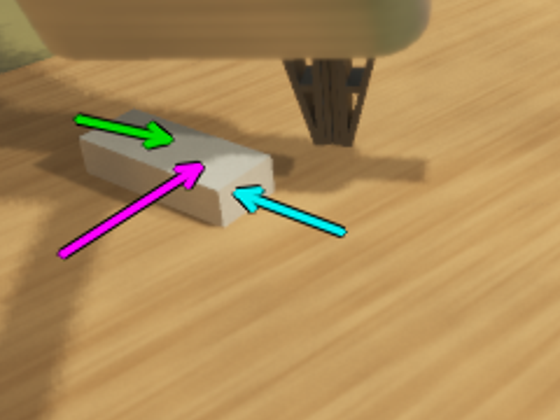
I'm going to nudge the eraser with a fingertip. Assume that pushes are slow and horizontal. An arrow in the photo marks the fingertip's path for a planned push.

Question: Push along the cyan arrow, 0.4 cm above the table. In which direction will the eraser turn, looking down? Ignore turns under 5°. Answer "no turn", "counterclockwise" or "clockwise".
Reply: no turn
